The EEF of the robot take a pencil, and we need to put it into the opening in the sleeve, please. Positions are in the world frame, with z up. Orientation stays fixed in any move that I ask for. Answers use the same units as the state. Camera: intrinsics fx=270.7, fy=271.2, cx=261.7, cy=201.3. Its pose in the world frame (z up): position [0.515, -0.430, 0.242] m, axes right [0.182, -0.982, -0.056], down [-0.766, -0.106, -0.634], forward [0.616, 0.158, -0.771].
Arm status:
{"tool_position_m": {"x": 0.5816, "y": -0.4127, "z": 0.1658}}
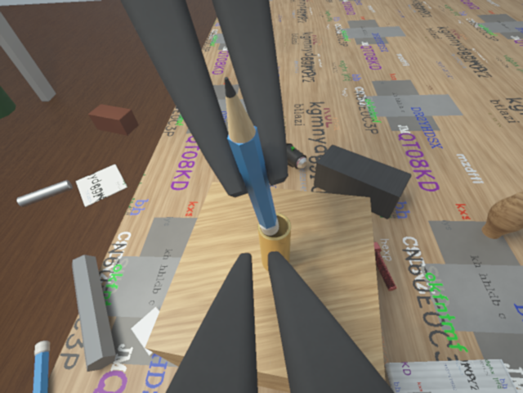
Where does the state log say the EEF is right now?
{"x": 0.5816, "y": -0.4127, "z": 0.1658}
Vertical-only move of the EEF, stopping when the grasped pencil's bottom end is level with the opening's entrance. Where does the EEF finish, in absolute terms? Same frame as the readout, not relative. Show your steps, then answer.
Now at {"x": 0.5816, "y": -0.4127, "z": 0.1658}
Move by {"x": 0.0000, "y": 0.0000, "z": -0.0024}
x: 0.5816 + 0.0000 = 0.5816
y: -0.4127 + 0.0000 = -0.4127
z: 0.1658 - 0.0024 = 0.1634
=> {"x": 0.5816, "y": -0.4127, "z": 0.1634}
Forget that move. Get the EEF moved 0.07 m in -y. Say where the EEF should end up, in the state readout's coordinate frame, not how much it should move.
{"x": 0.5816, "y": -0.4827, "z": 0.1658}
